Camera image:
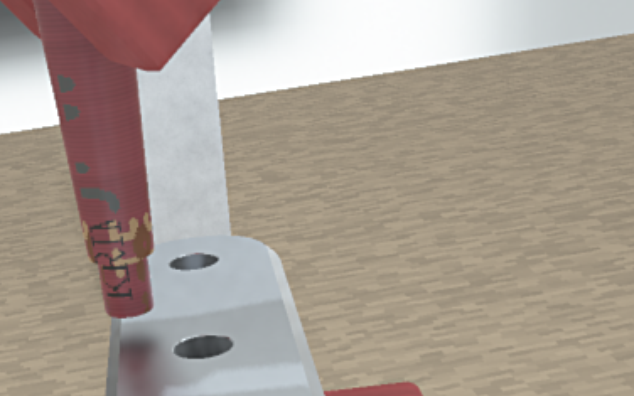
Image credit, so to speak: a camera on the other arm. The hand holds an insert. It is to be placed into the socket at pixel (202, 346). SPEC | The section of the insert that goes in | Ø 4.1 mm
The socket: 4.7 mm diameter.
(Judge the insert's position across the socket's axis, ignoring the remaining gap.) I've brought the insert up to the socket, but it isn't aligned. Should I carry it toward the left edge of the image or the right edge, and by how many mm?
The right edge, 5 mm

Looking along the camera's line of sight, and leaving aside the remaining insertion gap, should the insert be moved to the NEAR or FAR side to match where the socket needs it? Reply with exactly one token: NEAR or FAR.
NEAR

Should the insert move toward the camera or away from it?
toward

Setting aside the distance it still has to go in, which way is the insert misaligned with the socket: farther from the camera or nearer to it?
Farther
